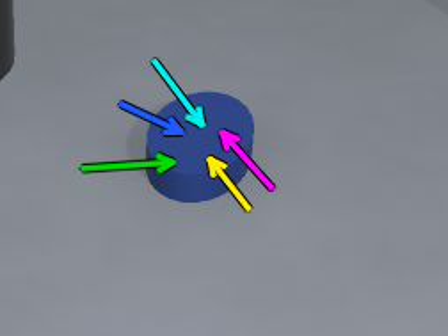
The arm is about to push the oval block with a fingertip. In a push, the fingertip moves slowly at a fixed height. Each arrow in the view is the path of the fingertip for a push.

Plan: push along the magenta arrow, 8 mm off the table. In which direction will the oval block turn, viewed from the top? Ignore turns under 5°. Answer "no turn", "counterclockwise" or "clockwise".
counterclockwise
